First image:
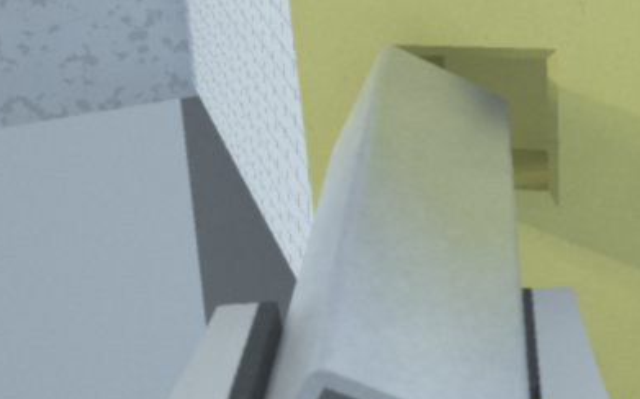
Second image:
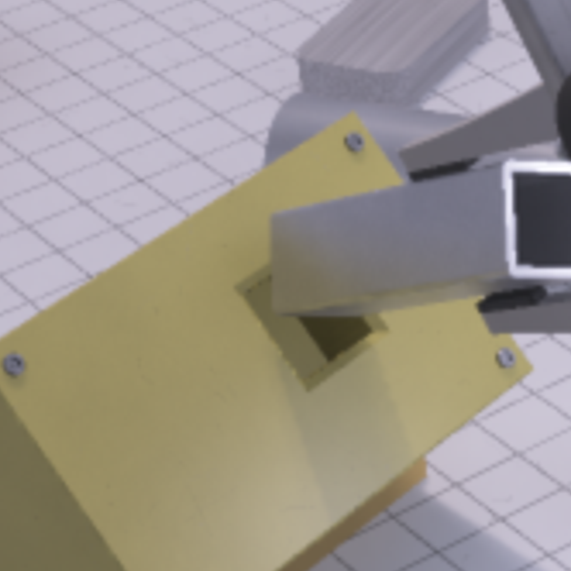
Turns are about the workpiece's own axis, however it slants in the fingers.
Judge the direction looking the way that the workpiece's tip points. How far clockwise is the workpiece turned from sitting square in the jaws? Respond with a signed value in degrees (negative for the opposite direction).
30.4
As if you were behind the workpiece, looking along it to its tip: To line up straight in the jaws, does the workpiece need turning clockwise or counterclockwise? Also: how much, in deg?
counterclockwise, 30.4 degrees
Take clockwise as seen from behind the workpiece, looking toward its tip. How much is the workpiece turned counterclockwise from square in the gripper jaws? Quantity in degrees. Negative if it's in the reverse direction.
-30.4
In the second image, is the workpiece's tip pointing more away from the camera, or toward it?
away
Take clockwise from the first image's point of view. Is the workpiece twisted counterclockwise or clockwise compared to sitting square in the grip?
clockwise
